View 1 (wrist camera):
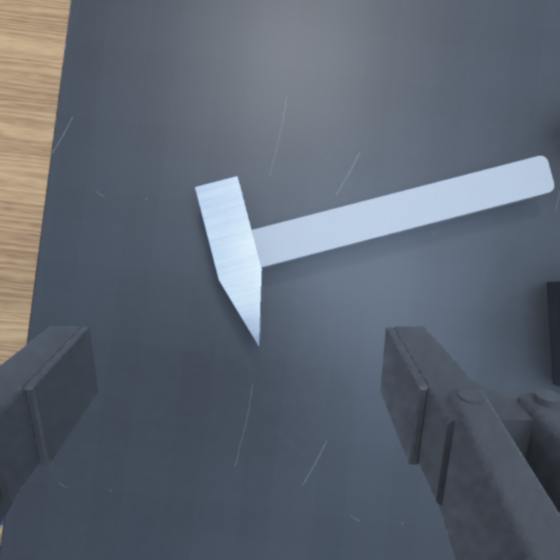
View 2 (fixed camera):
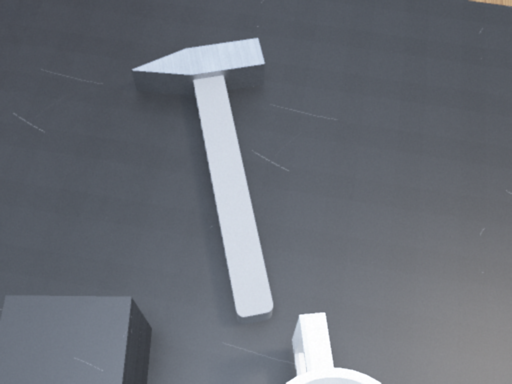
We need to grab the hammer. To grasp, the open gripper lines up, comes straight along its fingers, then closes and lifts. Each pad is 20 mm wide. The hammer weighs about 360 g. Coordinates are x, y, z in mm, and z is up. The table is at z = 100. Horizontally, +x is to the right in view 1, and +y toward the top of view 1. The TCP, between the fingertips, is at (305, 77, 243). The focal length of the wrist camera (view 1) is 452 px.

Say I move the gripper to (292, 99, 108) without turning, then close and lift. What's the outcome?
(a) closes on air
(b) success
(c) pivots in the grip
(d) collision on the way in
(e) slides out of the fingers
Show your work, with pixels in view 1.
Open fingertips: (164, 285) and (304, 285)
Their height above the table: 8 mm
Way in: clear.
The fingers overlap it by 20 mm from their tips.
Width at the pads: 23 mm
Once gripped, the pads press on it about 5° from head-on.
Weight: about 360 g
Center of mass: (253, 245)
The pads can hold that.
Answer: b

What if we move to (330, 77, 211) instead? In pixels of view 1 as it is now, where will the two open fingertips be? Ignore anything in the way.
(201, 345) and (431, 345)

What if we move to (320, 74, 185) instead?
(186, 343) and (384, 343)
